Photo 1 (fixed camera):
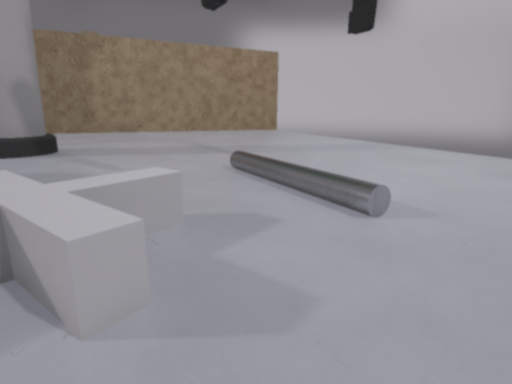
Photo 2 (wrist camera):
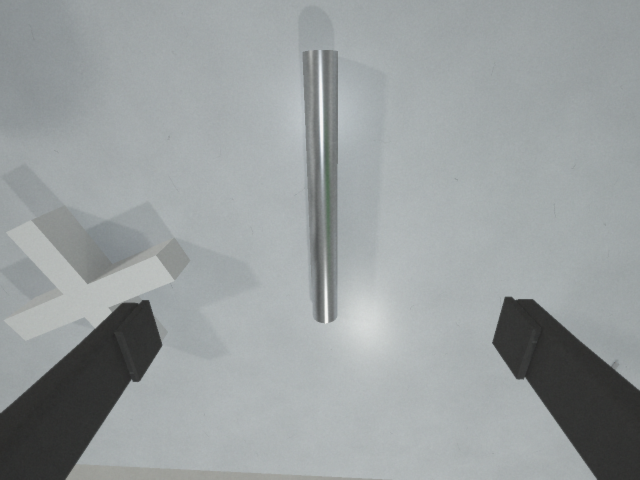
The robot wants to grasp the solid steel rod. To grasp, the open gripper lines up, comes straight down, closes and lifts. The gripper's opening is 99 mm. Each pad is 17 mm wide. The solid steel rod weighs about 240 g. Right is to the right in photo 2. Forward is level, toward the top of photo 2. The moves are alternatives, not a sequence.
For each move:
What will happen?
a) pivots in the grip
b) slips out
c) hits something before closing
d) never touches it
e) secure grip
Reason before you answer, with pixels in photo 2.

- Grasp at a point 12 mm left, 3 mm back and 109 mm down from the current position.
Open fingertips: (223, 207) and (386, 205)
Their height above the table: -7 mm
Way in: a finger hits the table at (219, 224).
Answer: c

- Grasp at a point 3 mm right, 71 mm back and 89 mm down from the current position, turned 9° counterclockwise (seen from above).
Open fingertips: (254, 328) and (406, 307)
Their height above the table: 13 mm
Way in: clear.
The fingers overlap it by 3 mm from their tips.
They meet a corner or a slope.
That's too steep for friction to hold.
Answer: b
